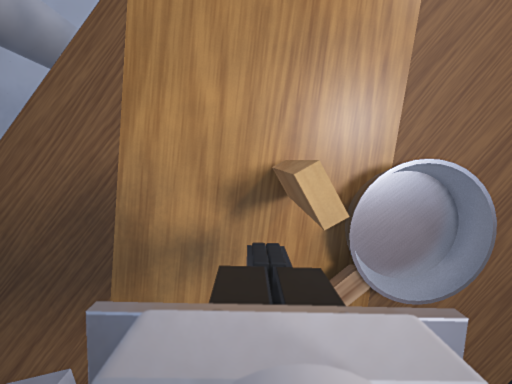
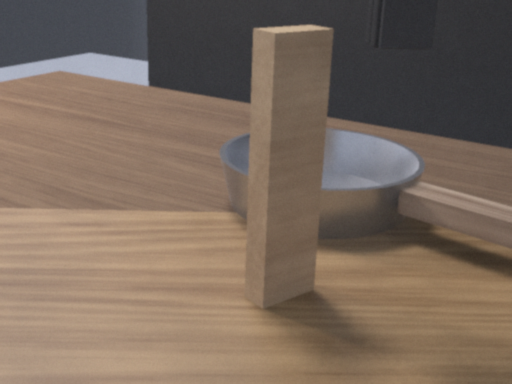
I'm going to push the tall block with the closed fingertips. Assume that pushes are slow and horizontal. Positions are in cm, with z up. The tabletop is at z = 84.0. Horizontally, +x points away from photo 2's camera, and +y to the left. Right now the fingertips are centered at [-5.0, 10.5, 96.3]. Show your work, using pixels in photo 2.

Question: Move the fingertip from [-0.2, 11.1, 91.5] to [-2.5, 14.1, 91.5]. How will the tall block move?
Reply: Center of mass: [286, 170]
Path: [354, 129] to [295, 141]
The push is 7.5 cm up, and the edge of the base is 1.6 cm past the center of mass.
Tipping takes table friction over about 0.2, and most tables have more.
Answer: It starts to tip over.
